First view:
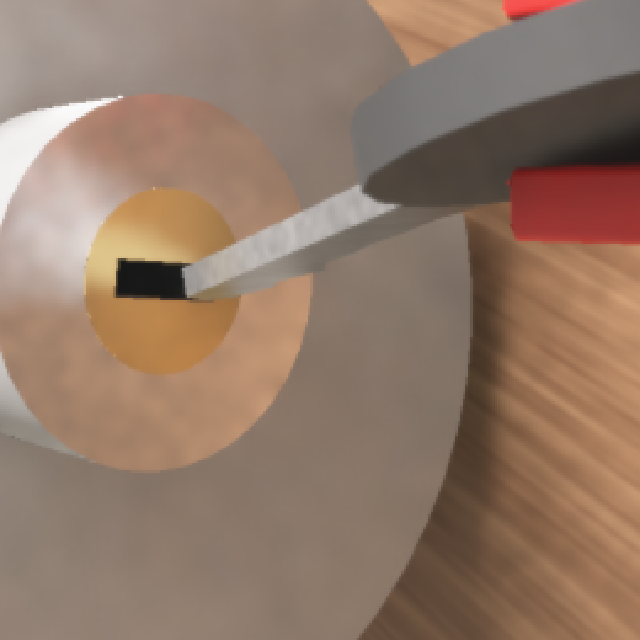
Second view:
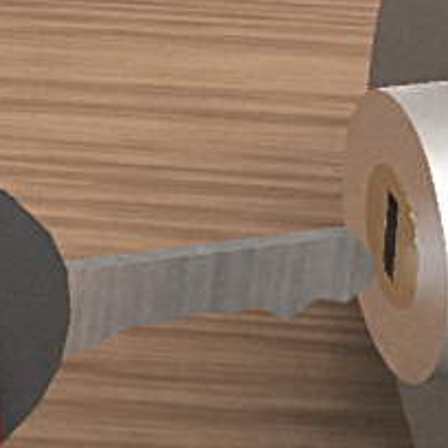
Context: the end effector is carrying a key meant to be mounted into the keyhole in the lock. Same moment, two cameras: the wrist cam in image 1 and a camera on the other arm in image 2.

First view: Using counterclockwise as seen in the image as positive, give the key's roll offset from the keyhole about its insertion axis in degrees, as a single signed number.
7

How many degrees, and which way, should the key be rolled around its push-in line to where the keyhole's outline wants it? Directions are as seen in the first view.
7° clockwise.

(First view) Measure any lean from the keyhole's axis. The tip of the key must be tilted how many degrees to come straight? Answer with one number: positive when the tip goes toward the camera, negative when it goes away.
+10°

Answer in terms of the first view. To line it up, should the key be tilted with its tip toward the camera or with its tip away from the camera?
Tilt it 10° with its tip toward the camera.

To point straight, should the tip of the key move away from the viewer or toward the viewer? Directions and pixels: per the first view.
toward

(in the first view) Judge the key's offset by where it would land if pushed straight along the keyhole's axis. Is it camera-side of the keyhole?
No.

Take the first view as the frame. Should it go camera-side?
Yes.

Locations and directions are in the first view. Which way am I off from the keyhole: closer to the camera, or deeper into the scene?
Deeper into the scene.

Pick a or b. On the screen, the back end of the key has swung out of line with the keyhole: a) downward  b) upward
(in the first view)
b

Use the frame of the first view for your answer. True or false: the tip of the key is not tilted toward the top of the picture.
True
